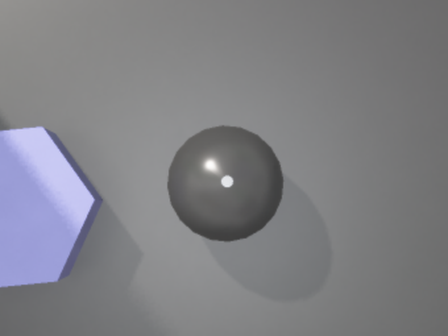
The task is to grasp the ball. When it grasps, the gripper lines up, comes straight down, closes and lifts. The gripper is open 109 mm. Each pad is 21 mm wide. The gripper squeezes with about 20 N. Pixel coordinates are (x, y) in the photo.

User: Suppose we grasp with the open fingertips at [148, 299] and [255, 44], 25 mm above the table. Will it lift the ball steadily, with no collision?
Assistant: Yes.
